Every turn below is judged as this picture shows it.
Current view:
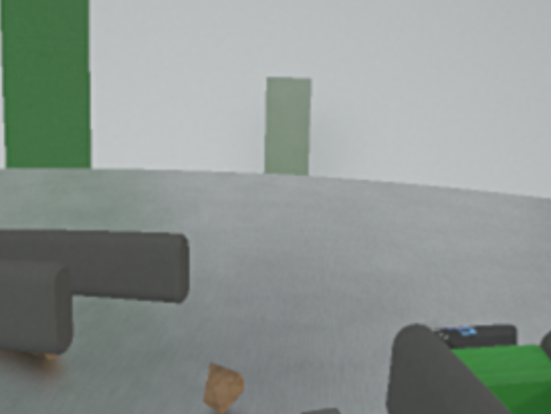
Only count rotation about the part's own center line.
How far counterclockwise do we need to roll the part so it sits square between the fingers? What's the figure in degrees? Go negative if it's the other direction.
-5.0
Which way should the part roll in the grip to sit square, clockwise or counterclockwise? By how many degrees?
5.0° clockwise
